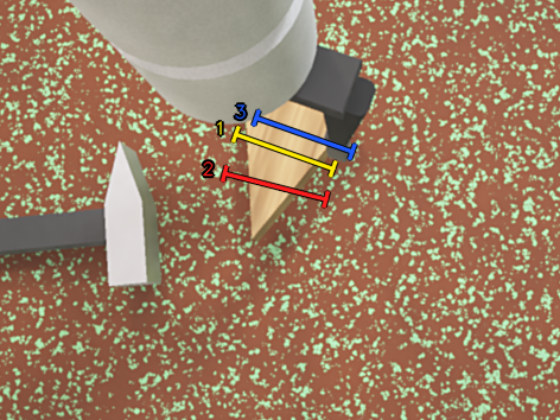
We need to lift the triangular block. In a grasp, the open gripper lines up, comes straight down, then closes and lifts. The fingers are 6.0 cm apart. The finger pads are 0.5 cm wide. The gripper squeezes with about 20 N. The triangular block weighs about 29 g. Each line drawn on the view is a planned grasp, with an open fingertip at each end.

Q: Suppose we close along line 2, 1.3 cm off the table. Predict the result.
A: It's held firmly, and lifts cleanly.
